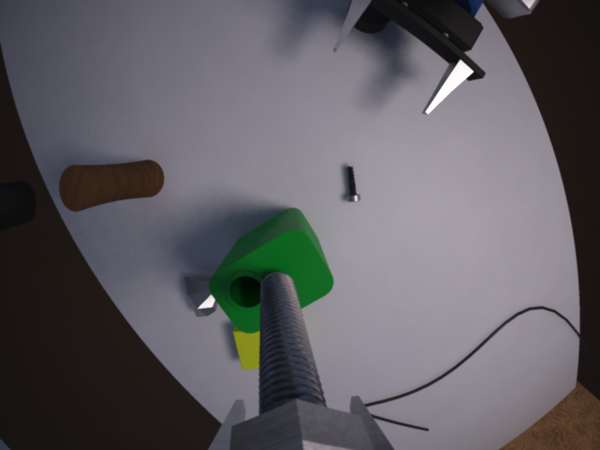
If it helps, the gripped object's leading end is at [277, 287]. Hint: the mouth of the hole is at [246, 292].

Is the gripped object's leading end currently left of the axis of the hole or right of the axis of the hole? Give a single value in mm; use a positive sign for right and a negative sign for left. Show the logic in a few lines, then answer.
Tip at [277, 287], hole at [246, 292]
Gap along the axis ≈ 0.9 mm
Pushed straight in, it lands at [278, 286]
Its miss has a component of 29.7 px right
Scale that way ≈ 1.74 px/mm
Offset = 29.7 / 1.74 = 17.1 mm
=> +17.1
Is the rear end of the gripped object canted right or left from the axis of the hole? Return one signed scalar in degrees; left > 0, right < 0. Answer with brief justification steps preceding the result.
Tip at [277, 287]
50 mm back along its center line: [283, 334]
If it were straight, that would be at [273, 334]
The difference has a component of 9.4 px right
At about 2.42 px/mm, that's 9.4 / 2.42 = 3.9 mm
Its rear end leans asin(3.9 / 50) = 4° that way, so its tip points left
=> -4
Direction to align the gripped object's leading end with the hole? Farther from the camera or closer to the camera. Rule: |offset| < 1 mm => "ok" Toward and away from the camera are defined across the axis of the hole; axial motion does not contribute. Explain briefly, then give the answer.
Tip at [277, 287], hole at [246, 292]
Gap along the axis ≈ 0.9 mm
Pushed straight in, it lands at [278, 286]
Its miss has a component of 12.5 px closer to the camera
Scale that way ≈ 1.58 px/mm
Offset = 12.5 / 1.58 = 7.9 mm
=> Farther
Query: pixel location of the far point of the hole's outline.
[243, 307]
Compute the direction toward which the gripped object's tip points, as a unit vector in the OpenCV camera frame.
[-0.11, -0.20, 0.97]
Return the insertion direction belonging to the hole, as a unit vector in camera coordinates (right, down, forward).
[-0.03, -0.20, 0.98]
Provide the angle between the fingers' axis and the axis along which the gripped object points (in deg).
5 degrees
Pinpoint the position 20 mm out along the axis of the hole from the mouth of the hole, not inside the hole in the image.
[241, 307]
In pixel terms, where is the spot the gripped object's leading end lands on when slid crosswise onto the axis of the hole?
[246, 292]
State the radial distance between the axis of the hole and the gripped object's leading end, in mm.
18.8 mm
